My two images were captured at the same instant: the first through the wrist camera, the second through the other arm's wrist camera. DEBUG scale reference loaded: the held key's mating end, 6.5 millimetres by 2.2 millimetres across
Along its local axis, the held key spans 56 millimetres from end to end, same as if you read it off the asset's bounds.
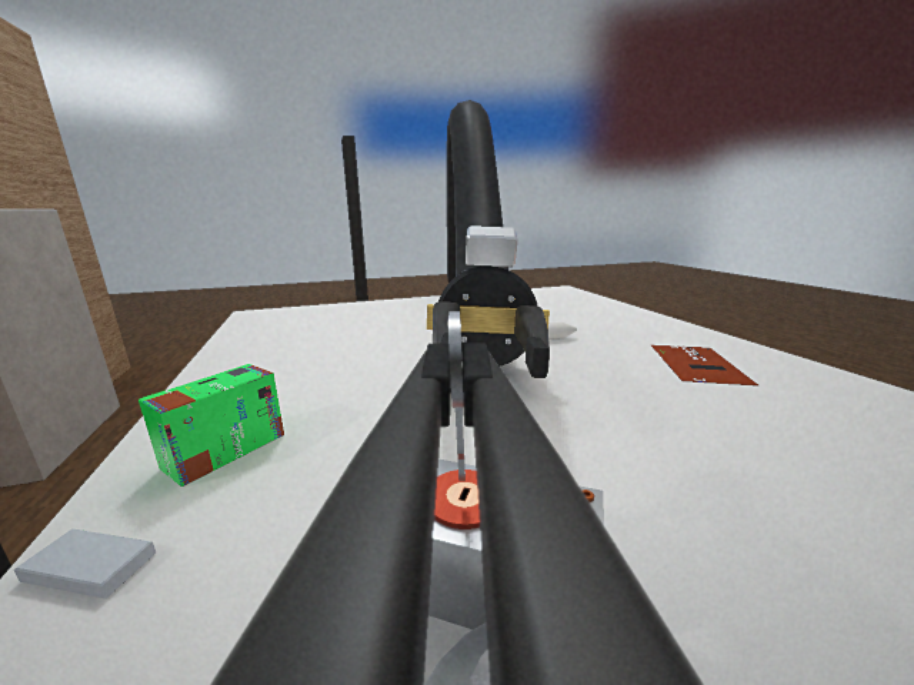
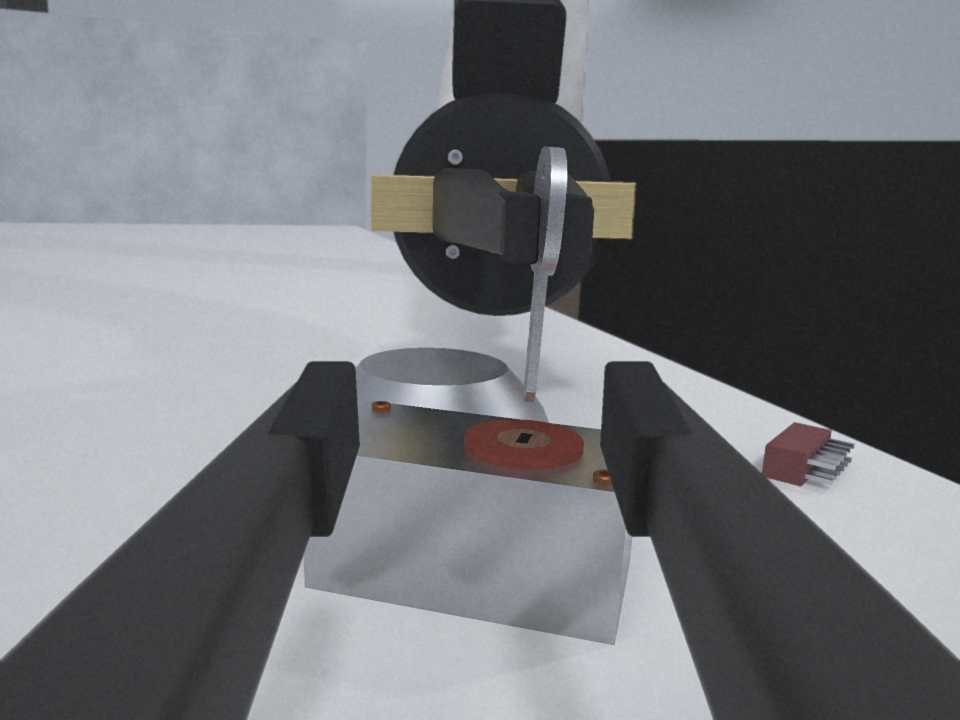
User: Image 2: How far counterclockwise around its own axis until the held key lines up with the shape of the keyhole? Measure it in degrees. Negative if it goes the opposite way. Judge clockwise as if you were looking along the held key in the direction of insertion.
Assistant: -18
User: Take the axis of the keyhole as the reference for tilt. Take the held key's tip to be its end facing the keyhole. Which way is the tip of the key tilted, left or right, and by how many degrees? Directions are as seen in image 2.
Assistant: Left, 2 degrees
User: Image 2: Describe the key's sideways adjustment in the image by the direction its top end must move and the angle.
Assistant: Left, 2°
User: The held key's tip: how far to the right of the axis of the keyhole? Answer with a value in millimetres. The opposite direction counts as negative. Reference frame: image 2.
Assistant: 0
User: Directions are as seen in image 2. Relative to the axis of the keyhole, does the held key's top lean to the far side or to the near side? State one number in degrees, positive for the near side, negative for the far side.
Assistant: 0
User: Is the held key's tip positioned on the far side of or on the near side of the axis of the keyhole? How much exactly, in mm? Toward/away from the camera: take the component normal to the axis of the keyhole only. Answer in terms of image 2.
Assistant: far side, 3 mm
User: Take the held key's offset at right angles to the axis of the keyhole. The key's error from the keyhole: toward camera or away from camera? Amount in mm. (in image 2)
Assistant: Away from camera, 3 mm.
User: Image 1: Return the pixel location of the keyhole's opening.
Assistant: (464, 494)
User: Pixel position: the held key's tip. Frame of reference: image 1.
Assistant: (462, 479)
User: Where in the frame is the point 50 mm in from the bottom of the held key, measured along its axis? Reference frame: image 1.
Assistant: (455, 336)
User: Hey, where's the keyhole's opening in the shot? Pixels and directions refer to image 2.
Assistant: (524, 438)
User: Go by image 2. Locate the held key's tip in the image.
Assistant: (528, 400)
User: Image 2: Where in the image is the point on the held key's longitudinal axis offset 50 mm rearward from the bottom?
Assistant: (550, 177)
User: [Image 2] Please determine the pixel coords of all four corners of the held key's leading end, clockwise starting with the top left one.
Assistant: (523, 398), (532, 399), (533, 402), (524, 401)
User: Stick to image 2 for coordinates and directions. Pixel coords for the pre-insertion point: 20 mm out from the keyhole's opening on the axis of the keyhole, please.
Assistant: (529, 353)
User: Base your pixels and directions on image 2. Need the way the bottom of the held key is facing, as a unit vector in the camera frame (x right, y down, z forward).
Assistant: [-0.08, 0.96, 0.26]
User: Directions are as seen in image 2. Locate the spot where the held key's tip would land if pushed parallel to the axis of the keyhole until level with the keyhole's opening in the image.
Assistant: (526, 434)
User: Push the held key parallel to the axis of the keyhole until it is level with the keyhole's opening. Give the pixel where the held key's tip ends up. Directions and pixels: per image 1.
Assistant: (462, 499)
